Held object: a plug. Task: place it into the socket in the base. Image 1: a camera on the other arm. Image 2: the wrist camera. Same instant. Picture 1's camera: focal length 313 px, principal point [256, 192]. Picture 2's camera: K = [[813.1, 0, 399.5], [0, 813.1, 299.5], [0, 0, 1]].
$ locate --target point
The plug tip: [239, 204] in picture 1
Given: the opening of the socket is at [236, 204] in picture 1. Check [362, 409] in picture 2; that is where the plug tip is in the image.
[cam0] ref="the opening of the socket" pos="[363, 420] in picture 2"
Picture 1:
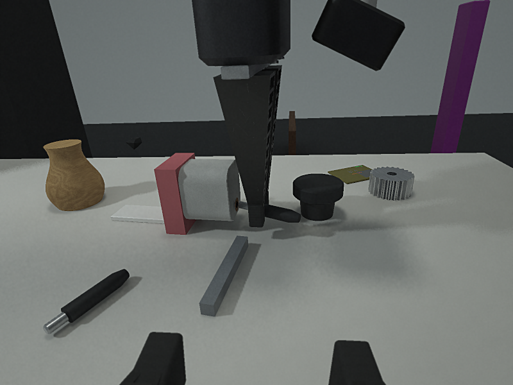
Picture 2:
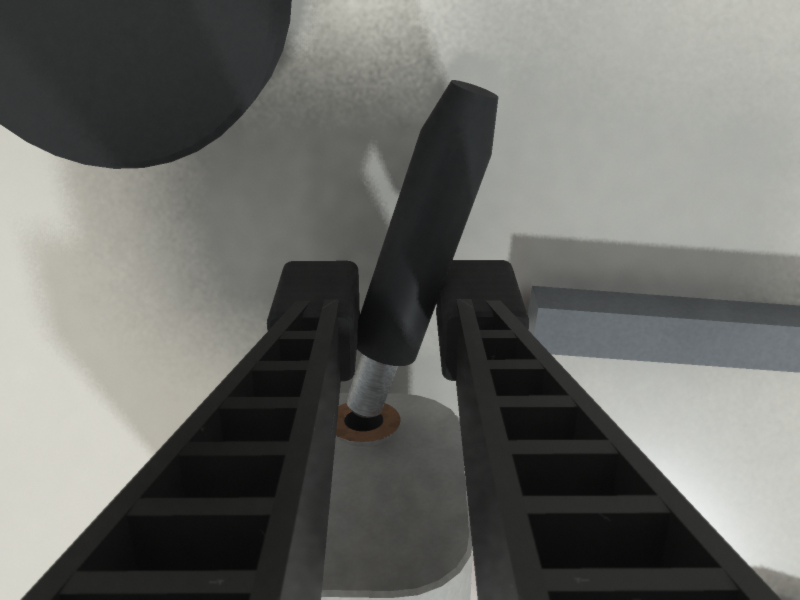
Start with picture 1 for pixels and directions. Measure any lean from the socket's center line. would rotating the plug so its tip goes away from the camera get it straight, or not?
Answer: no

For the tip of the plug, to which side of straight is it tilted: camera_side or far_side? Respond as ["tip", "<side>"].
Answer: ["tip", "far_side"]

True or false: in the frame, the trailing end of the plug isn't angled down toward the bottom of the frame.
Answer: False

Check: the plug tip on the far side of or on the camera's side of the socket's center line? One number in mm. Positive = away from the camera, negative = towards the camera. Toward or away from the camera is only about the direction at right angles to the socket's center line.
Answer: +0.1
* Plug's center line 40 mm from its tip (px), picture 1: [287, 215]
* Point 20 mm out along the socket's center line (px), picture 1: [262, 205]
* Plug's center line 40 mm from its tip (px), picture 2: [450, 157]
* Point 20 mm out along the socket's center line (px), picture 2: [360, 299]
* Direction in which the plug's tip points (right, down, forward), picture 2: [-0.30, 0.86, 0.40]
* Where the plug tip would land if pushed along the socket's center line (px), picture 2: [362, 420]
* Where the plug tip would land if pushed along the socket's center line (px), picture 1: [236, 204]
